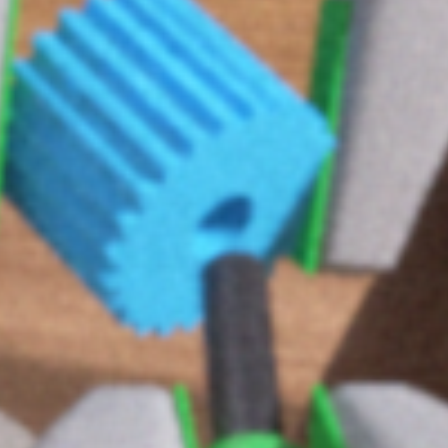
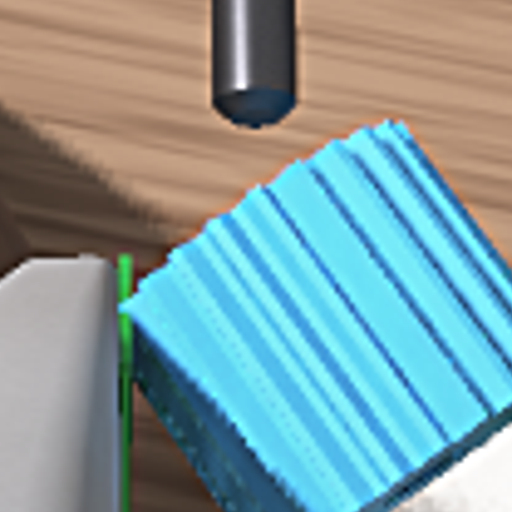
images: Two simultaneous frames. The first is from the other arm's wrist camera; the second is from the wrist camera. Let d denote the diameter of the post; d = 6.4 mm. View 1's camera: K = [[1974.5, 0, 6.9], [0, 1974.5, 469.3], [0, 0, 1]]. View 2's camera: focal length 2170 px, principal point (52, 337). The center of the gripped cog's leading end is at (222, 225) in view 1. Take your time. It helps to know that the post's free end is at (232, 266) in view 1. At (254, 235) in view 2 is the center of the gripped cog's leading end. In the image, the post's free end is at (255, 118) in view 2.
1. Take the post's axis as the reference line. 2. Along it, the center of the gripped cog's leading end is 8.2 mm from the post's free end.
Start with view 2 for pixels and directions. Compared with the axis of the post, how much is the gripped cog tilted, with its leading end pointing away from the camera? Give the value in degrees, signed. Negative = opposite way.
-4

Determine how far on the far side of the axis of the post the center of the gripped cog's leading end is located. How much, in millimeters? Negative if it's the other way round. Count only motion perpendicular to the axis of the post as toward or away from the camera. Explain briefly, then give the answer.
View 2: leading end at (254, 235), post at (255, 118)
View 1: leading end at (222, 225), post at (232, 266)
Let g be the gap along the axis, d the offset away from view 2's camera, and s the offset to the right in view 2
s ≈ -0.3 mm
In view 2 it looks 8.6 mm out along the axis: 0.94 g + 0.35 d = 8.6
In view 1 it looks 3.9 mm out along the axis: 0.69 g - 0.69 d + 0.23 s = 3.9
Solving: g = 8.2 mm, d = 2.5 mm
So: 2.5

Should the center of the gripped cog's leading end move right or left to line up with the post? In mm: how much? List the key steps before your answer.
Leading end at (254, 235), post at (255, 118)
Gap along the axis ≈ 8.2 mm
Pushed straight on, it lands at (252, 130)
Its miss has a component of 3.6 px left
Scale that way ≈ 13.42 px/mm
Offset = 3.6 / 13.42 = 0.3 mm
So: right, 0.3 mm

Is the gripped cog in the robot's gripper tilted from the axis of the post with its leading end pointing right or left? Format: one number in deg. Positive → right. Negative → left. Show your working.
Leading end at (254, 235)
20 mm back along its center line: (413, 456)
If it were straight, that would be at (259, 503)
The difference has a component of 155.6 px right
At about 13.94 px/mm, that's 155.6 / 13.94 = 11.2 mm
Its rear end leans asin(11.2 / 20) = 34° that way, so its leading end points left
So: -34
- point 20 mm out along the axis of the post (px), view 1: (219, 125)
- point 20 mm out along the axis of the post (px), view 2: (261, 383)
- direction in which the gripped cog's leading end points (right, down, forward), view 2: [-0.56, -0.80, 0.21]
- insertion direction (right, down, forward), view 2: [0.00, -0.97, 0.26]
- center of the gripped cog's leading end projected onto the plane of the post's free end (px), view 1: (228, 285)

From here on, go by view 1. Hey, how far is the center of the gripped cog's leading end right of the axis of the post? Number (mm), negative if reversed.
-0.5

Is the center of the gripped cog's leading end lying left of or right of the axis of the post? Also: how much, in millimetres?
left, 0.5 mm

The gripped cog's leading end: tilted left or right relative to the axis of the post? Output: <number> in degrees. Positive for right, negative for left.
33

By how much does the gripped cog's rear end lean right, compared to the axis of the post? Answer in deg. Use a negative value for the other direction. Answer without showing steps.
-33
